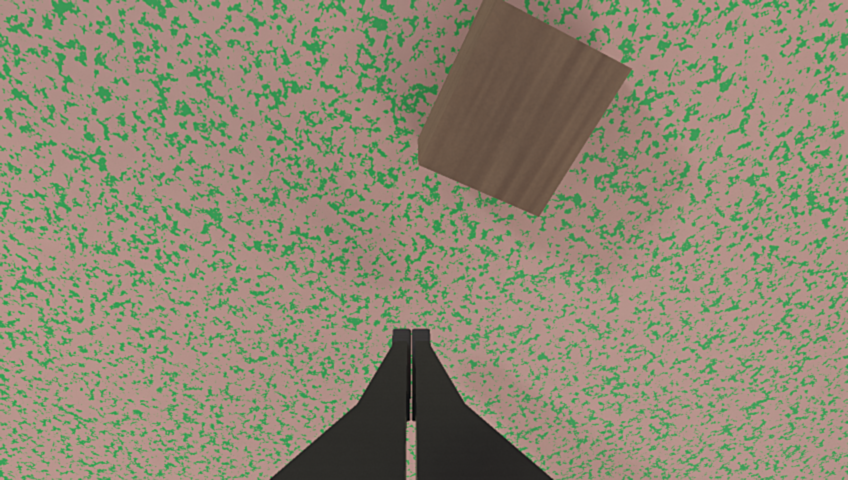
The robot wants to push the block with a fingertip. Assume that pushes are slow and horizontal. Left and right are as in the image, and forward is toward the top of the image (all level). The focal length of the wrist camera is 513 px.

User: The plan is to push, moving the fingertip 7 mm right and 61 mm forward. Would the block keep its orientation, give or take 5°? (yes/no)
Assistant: no

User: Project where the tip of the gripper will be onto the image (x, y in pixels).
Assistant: (441, 125)

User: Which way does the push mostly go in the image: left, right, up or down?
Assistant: up

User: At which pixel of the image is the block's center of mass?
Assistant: (513, 107)

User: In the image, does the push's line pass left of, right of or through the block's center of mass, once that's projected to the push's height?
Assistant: Left of it

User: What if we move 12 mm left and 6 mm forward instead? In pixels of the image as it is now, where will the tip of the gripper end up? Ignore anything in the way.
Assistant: (365, 325)

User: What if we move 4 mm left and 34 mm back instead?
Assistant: (400, 427)

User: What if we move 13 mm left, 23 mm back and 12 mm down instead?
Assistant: (372, 374)

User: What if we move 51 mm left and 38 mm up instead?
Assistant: (170, 461)
